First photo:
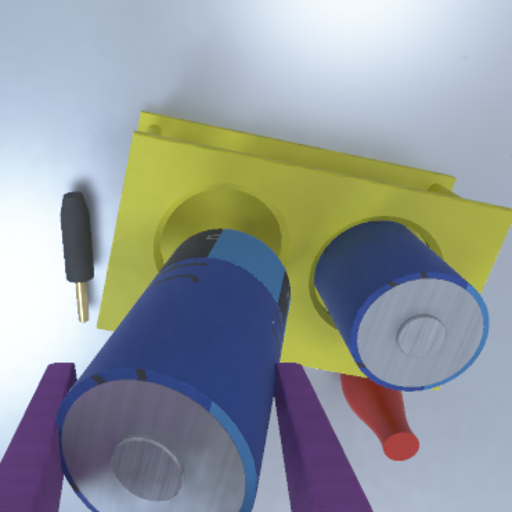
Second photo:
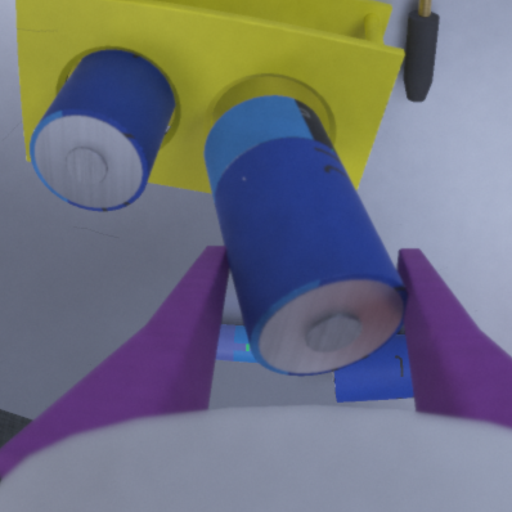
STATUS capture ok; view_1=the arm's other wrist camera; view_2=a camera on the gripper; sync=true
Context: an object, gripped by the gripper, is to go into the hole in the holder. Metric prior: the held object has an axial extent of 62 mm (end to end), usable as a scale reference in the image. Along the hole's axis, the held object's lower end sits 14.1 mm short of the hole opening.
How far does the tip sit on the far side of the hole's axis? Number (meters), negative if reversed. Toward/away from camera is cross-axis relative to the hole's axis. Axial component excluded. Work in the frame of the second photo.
-0.0046

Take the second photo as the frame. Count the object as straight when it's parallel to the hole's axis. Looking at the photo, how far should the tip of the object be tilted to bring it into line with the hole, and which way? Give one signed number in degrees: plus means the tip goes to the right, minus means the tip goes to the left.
17°

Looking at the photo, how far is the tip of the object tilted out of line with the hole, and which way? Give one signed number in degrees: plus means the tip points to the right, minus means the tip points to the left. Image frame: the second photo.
-17°

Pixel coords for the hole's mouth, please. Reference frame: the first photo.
[221, 249]

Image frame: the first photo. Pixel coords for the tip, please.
[226, 287]

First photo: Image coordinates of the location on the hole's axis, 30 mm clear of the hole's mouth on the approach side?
[233, 303]

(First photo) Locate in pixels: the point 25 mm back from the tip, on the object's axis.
[203, 339]

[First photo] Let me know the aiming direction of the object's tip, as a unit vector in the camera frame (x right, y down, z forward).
[0.29, -0.27, 0.92]

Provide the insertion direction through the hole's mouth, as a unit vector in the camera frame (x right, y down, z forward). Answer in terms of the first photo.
[0.00, -0.30, 0.95]

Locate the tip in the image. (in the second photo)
[264, 147]

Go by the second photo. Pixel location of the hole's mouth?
[269, 132]

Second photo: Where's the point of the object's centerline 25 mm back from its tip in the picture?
[287, 209]

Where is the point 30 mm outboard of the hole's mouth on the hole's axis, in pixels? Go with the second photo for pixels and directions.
[261, 199]

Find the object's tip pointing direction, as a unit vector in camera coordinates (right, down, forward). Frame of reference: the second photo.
[-0.30, -0.66, 0.69]

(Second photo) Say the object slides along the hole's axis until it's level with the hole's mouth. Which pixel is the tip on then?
[268, 118]

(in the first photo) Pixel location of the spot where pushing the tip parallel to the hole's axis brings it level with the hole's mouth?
[221, 263]

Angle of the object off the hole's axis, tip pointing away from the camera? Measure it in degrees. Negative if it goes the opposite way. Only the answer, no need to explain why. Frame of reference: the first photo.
+5

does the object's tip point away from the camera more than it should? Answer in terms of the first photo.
yes

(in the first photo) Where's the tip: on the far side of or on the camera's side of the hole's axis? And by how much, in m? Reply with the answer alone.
0.0045 m to the far side

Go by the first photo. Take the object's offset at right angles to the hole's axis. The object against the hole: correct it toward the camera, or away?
toward the camera

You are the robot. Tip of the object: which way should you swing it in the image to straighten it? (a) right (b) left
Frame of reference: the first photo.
b

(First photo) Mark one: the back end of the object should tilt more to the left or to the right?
right
